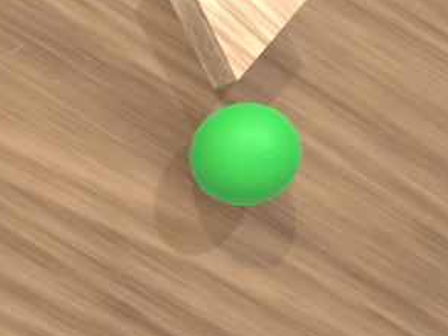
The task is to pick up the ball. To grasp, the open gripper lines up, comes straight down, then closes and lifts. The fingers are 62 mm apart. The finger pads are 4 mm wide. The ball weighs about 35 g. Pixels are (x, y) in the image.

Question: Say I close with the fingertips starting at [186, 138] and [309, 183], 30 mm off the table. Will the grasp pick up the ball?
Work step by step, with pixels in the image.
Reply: Way in: clear.
The fingers overlap it by 18 mm from their tips.
Width at the pads: 45 mm
Once gripped, the pads press on it about 10° from head-on.
Weight: about 35 g
Center of mass: [243, 154], 3 mm horizontally from the middle of where it's gripped
The pads can hold that.
Answer: Yes.
